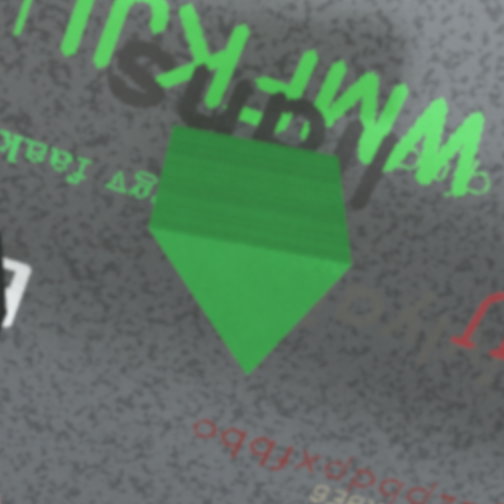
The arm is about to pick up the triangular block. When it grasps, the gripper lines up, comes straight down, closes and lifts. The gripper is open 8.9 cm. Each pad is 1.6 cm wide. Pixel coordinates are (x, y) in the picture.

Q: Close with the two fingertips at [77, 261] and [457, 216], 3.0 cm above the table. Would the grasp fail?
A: No
